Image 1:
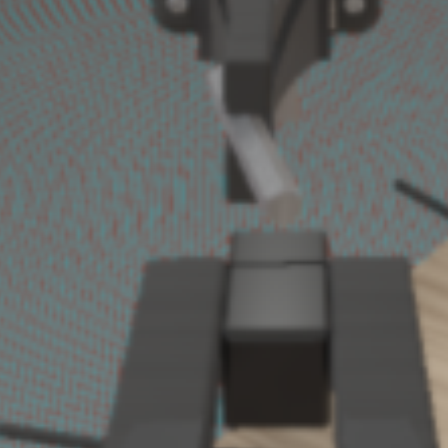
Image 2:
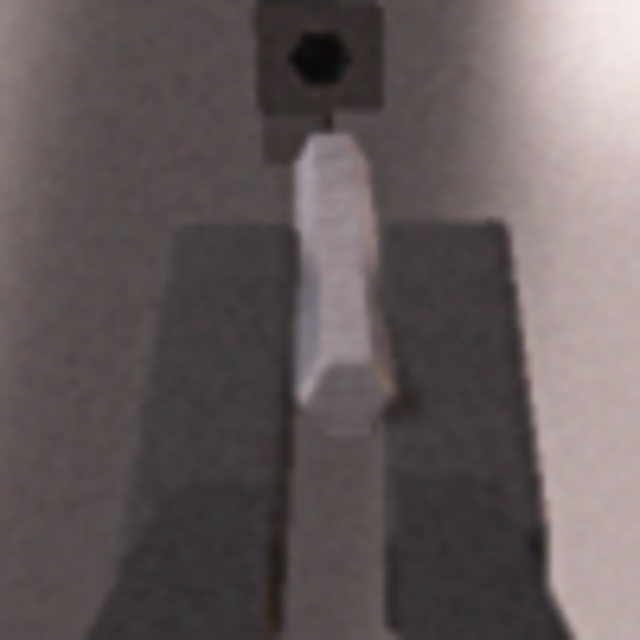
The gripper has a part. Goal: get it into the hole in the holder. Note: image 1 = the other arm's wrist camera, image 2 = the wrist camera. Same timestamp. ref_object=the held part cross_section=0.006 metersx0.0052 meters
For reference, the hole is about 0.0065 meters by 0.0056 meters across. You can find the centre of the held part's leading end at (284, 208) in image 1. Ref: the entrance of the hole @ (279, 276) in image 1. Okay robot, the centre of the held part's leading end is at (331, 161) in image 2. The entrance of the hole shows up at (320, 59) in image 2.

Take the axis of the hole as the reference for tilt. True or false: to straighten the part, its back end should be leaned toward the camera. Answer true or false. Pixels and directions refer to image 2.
false

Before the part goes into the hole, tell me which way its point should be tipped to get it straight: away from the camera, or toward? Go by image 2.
Toward

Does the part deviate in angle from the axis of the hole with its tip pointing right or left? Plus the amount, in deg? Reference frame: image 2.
1° left

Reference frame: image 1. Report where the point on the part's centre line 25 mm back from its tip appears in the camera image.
(253, 145)

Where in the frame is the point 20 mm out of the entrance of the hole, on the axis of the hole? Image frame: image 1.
(282, 205)

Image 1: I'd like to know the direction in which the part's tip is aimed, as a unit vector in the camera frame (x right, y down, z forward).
[0.26, 0.32, -0.91]

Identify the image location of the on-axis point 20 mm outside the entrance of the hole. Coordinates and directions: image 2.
(315, 147)

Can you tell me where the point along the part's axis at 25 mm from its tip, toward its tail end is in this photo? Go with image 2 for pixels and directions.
(337, 242)

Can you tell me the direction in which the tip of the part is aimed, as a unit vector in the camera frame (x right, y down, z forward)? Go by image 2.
[-0.13, -0.17, 0.98]

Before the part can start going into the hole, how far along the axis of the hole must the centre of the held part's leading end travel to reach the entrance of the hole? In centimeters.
2.2 cm

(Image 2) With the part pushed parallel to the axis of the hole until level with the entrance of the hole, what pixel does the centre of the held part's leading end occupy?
(335, 61)

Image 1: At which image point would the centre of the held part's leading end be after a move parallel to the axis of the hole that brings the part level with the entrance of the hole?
(282, 286)

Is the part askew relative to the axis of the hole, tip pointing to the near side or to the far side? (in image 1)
Near side
